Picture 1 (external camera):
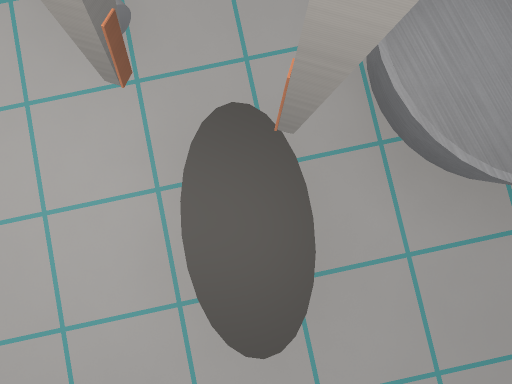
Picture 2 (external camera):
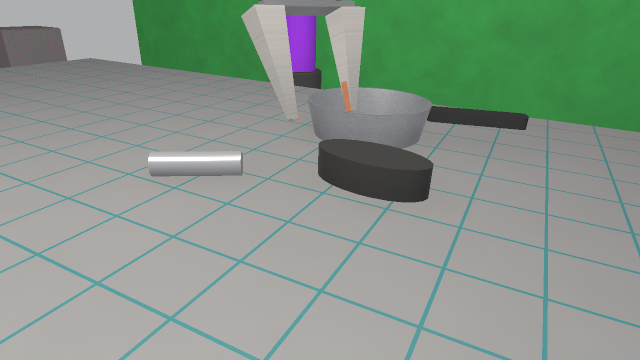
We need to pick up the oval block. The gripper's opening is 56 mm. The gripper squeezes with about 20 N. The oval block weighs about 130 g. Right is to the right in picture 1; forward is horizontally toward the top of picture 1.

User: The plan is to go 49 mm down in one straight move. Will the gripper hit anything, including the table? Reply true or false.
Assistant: true
